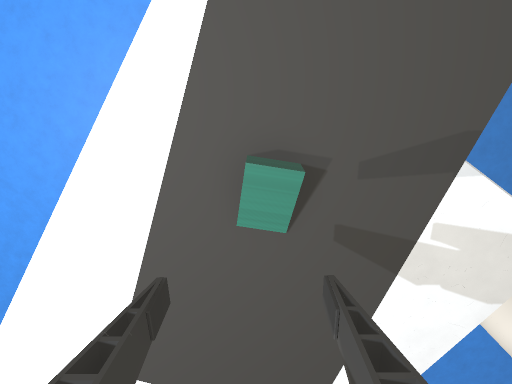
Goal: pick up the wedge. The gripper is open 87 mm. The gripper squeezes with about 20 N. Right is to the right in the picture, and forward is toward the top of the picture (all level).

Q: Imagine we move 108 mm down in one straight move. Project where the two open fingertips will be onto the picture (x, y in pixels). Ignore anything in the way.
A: (204, 214) and (298, 213)

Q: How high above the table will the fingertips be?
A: 60 mm

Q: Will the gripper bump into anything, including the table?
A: No.

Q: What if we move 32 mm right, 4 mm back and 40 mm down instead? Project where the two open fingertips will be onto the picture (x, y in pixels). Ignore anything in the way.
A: (231, 258) and (356, 256)

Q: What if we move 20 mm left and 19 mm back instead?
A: (137, 316) and (285, 315)

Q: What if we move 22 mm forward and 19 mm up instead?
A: (152, 277) and (334, 275)

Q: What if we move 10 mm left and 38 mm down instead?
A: (171, 254) and (297, 252)

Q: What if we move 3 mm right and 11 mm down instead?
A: (178, 279) and (323, 277)

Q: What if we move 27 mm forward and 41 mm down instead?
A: (183, 217) and (313, 215)

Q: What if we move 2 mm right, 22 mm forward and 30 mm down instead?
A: (183, 231) and (319, 229)

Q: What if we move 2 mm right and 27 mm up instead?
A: (156, 326) and (339, 325)
